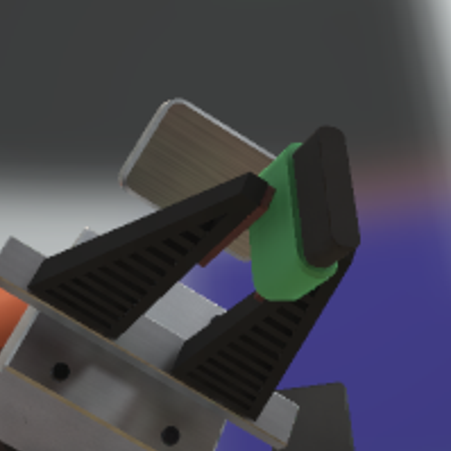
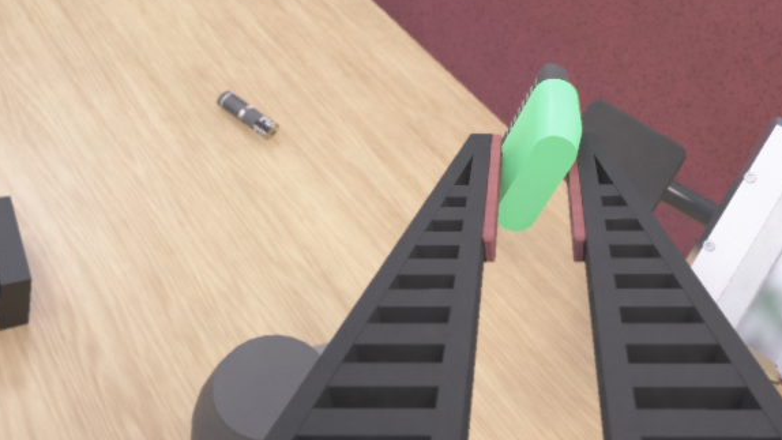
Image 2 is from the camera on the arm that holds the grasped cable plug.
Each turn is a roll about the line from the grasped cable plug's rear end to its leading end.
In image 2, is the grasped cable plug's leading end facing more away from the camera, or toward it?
Away

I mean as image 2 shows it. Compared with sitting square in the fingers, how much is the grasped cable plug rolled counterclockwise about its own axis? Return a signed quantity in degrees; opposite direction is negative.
-27

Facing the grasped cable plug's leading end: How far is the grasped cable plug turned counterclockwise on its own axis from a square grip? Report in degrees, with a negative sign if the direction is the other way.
+27
